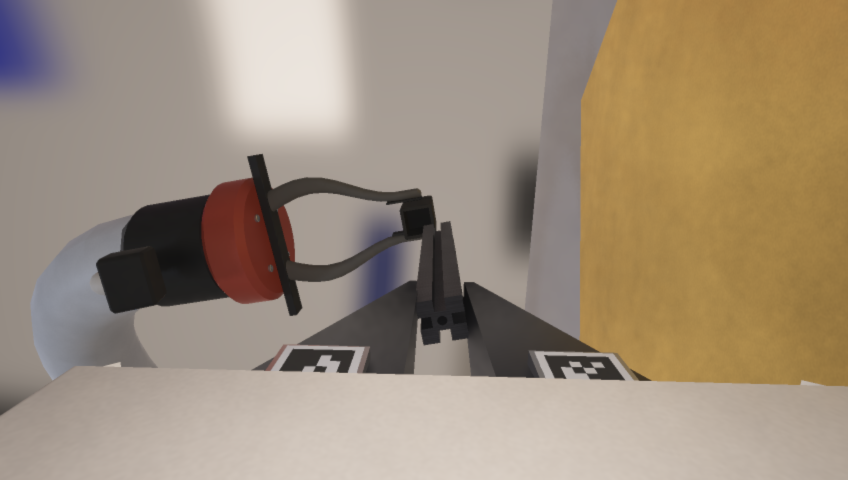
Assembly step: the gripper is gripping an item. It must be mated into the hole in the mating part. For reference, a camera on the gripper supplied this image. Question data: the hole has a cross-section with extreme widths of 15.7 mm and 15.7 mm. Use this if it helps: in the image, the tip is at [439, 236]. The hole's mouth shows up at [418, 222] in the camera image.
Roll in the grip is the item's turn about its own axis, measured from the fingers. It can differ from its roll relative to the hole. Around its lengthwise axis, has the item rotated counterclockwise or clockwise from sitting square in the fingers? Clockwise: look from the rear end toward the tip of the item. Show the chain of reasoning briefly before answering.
Across its tip, its midline runs from [426, 238] to [452, 233]
Square in the fingers, that would run from [425, 236] to [452, 236]
So it's rolled about 12° counterclockwise
Final answer: Counterclockwise
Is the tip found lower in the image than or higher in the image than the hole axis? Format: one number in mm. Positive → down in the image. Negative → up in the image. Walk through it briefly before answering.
Tip at [439, 236], hole at [418, 222]
Gap along the axis ≈ 23.8 mm
Pushed straight in, it lands at [439, 226]
Its miss has a component of 4.6 px down in the image
Scale that way ≈ 1.61 px/mm
Offset = 4.6 / 1.61 = 2.9 mm
Final answer: 2.9
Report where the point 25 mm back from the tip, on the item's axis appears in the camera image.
[439, 248]
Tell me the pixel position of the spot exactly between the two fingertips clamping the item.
[441, 289]
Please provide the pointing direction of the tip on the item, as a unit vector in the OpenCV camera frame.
[0.03, -0.25, 0.97]
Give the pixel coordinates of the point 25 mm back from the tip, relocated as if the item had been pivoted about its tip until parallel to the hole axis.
[439, 248]
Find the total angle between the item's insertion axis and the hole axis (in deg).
0°
